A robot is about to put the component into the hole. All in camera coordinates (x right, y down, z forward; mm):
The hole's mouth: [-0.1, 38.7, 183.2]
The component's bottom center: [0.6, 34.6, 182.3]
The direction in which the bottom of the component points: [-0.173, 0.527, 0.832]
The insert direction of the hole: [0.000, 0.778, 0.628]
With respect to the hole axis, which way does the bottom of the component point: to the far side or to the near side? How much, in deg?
Far side, 19°
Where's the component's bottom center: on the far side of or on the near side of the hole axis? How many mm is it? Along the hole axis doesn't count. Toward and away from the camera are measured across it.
Far side, 1.9 mm
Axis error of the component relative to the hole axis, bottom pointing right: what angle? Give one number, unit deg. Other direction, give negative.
-10
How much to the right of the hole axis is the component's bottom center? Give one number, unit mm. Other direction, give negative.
0.7
